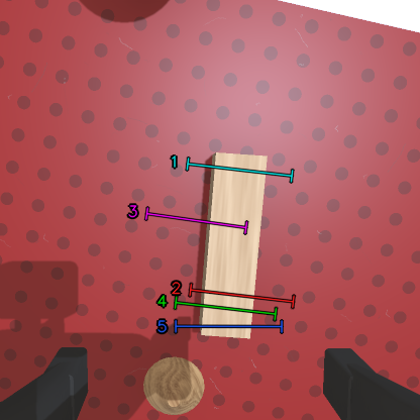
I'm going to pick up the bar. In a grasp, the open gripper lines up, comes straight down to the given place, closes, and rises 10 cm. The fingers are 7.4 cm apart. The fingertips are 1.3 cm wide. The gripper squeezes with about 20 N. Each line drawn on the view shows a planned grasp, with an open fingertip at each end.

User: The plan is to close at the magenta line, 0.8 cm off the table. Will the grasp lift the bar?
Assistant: No.
